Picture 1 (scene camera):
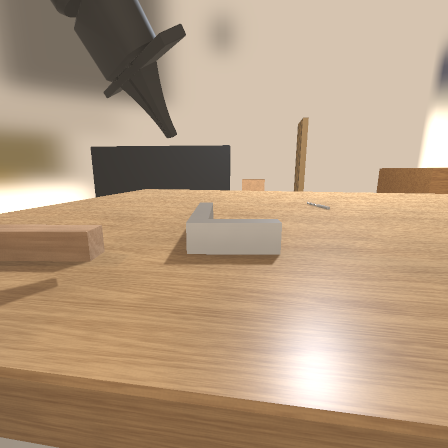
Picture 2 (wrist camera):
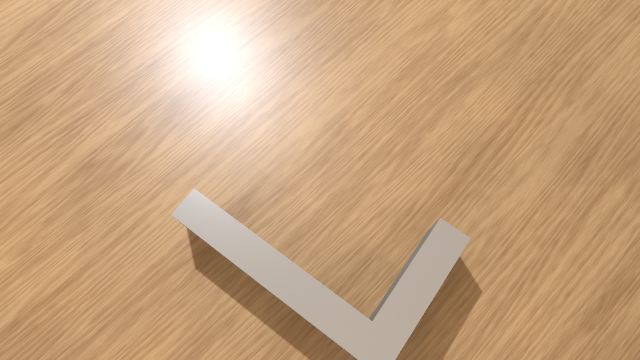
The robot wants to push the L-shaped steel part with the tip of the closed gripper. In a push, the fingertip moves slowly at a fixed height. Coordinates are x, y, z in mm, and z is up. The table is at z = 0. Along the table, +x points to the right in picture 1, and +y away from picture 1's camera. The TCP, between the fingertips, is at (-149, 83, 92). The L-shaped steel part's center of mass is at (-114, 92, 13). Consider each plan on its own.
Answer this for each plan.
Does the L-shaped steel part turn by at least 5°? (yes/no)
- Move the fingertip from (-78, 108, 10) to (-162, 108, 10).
yes
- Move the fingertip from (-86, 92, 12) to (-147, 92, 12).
no
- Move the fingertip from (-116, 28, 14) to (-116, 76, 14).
no
